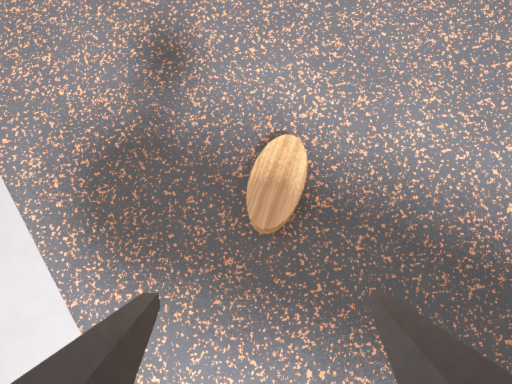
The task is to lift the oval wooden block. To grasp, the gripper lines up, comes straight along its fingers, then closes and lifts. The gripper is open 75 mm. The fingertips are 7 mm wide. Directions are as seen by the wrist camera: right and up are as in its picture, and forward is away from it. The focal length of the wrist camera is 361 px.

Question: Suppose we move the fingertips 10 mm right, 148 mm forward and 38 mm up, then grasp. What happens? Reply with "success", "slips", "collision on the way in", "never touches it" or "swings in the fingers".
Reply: success
